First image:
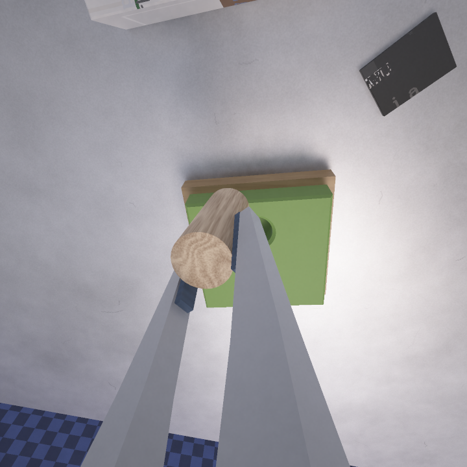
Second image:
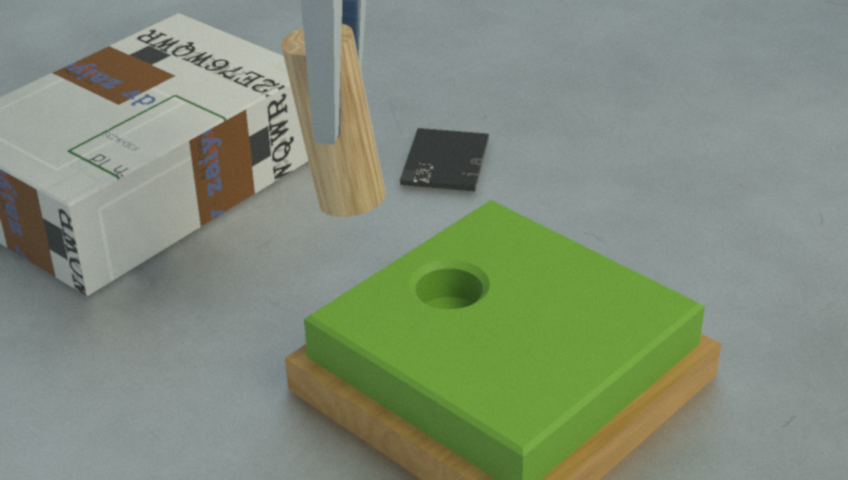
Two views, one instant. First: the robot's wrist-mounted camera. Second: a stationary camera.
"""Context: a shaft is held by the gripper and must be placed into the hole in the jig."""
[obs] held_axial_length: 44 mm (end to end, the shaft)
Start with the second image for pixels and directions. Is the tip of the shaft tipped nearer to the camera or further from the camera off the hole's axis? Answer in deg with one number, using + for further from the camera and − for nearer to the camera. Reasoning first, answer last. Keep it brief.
If it were straight, the shaft would be seen about 56° from end-on
It's seen about 59° from end-on
Its rear end leans 59 - 56 = 3° further from the camera, so its tip points nearer to the camera
=> -3
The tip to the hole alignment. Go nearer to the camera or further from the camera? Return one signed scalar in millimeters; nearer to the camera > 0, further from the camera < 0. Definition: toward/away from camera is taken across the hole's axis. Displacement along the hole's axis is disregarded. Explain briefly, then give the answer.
The second image: tip at [352, 198], hole at [449, 283]
The first image: tip at [228, 208], hole at [255, 233]
Let g be the gap along the axis, d the offset away from the second image's camera, and s the offset to the right in the second image
s ≈ -24.0 mm
In the second image it looks 21.5 mm out along the axis: 0.79 g + 0.61 d + 0.03 s = 21.5
In the first image it looks -10.2 mm out along the axis: 0.51 g - 0.64 d + 0.57 s = -10.2
Solving: g = 20.0 mm, d = 10.5 mm
=> +10.5
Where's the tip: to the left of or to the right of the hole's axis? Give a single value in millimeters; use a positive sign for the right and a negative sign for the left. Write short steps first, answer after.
Tip at [352, 198], hole at [449, 283]
Gap along the axis ≈ 19.9 mm
Pushed straight in, it lands at [355, 261]
Its miss has a component of 93.1 px to the left
Scale that way ≈ 3.89 px/mm
Offset = 93.1 / 3.89 = 23.9 mm
=> -23.9
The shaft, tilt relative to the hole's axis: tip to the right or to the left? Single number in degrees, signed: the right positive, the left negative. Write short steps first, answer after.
Tip at [352, 198]
10 mm back along its center line: [344, 164]
If it were straight, that would be at [350, 164]
The difference has a component of 5.7 px to the left
At about 4.04 px/mm, that's 5.7 / 4.04 = 1.4 mm
Its rear end leans asin(1.4 / 10) = 8° that way, so its tip points to the right
=> +8
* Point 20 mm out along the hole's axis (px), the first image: [255, 256]
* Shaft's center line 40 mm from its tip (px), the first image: [205, 254]
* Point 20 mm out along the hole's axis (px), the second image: [449, 219]
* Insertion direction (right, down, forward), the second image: [0.01, 0.81, 0.59]
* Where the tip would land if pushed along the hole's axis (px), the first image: [231, 189]
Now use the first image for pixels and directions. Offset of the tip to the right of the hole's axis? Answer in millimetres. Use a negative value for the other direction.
-12.9
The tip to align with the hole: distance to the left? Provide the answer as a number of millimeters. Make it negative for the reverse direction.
-12.9
